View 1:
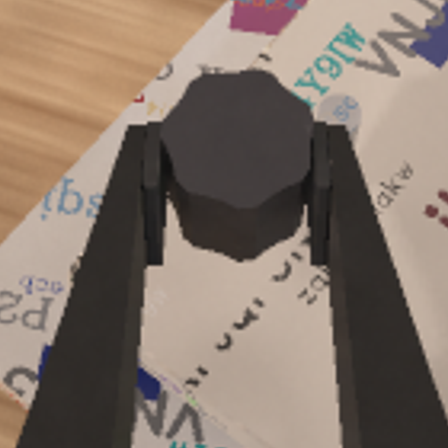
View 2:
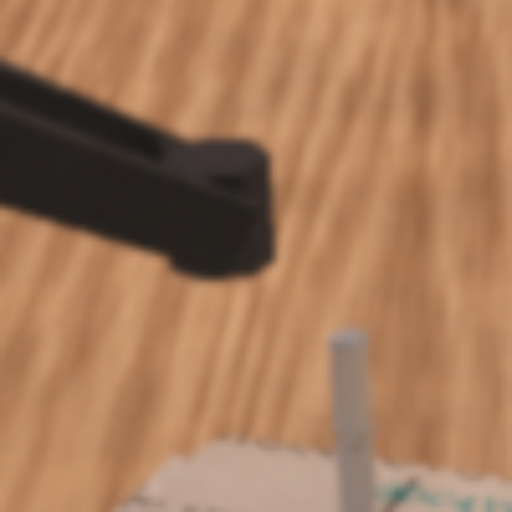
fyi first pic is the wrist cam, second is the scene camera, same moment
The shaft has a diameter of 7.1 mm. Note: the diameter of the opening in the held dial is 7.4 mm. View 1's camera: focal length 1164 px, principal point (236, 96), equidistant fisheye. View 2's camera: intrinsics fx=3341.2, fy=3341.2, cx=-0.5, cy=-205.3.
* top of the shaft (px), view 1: (339, 113)
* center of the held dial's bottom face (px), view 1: (237, 196)
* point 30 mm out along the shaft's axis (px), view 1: (356, 17)
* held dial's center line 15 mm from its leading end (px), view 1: (238, 153)
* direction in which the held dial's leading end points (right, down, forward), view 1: [-0.01, 0.46, 0.89]
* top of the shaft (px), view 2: (347, 336)
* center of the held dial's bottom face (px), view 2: (222, 261)
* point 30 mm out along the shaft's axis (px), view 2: (338, 181)
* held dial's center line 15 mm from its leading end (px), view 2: (217, 185)
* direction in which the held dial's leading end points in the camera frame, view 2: [0.08, 0.97, 0.25]
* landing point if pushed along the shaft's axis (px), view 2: (226, 316)
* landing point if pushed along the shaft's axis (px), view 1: (237, 223)

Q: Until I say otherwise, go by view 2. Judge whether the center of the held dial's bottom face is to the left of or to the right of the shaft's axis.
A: left

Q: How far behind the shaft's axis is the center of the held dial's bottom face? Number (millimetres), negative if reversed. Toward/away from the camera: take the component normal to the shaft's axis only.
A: 11.8

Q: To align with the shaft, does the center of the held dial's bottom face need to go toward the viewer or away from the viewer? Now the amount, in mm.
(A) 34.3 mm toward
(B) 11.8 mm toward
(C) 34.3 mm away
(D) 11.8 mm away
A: B
